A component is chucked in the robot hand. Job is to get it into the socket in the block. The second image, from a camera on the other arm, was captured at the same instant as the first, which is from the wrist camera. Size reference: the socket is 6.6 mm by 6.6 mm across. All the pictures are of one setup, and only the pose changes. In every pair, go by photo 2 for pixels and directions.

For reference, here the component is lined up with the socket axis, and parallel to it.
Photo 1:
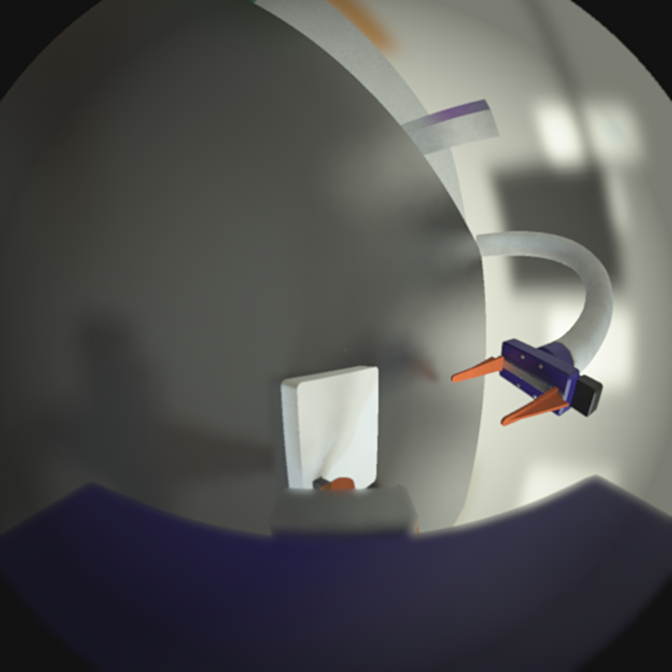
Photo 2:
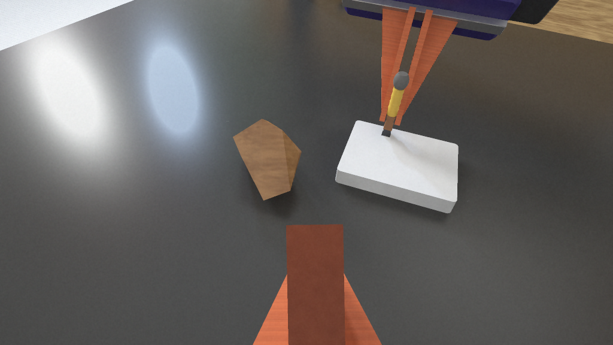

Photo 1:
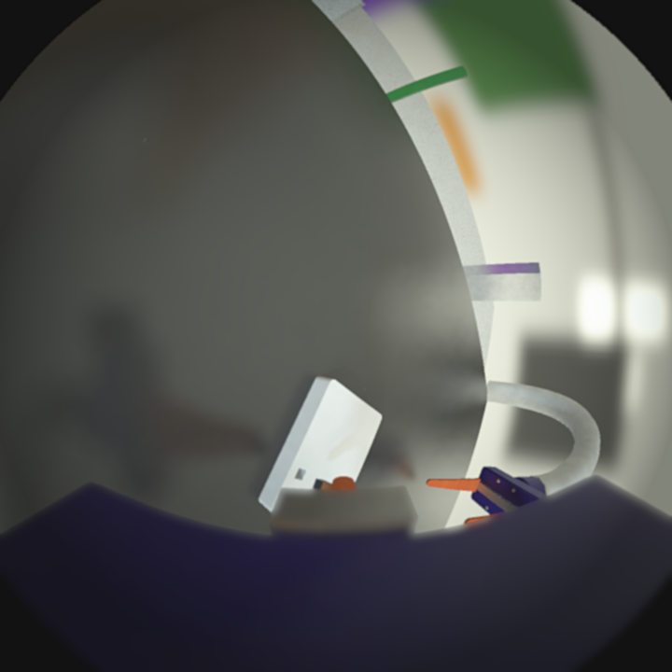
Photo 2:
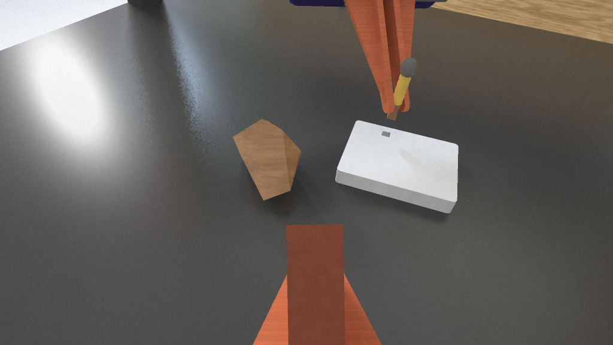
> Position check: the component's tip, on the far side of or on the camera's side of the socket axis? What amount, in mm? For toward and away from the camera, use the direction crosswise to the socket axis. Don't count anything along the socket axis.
Camera's side, 1.8 mm
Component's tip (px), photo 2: x=389, y=123
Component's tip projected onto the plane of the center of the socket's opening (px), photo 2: x=385, y=135
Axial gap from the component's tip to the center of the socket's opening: 11.8 mm

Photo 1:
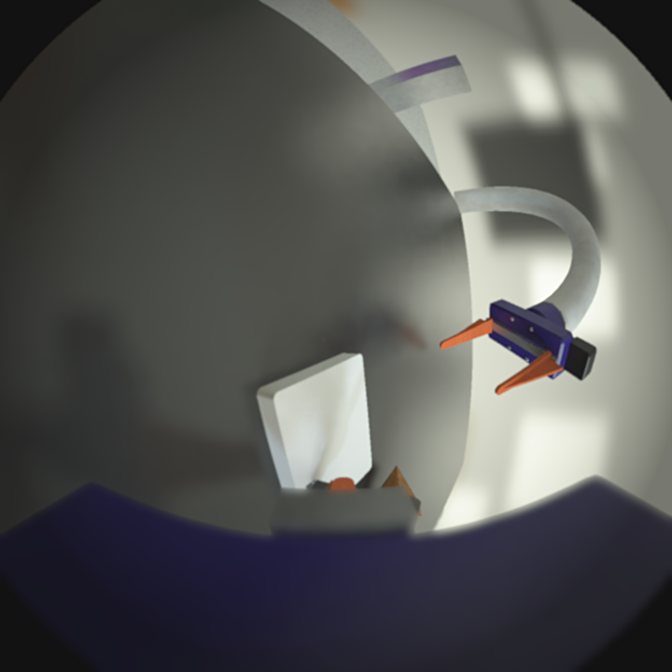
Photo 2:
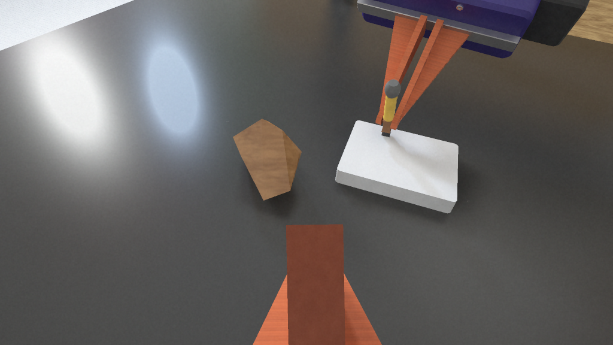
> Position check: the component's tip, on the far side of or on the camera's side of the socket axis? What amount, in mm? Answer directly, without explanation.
Camera's side, 1.3 mm
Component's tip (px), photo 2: x=386, y=133
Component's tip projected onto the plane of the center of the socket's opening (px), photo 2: x=385, y=134
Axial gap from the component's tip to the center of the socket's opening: 1.1 mm
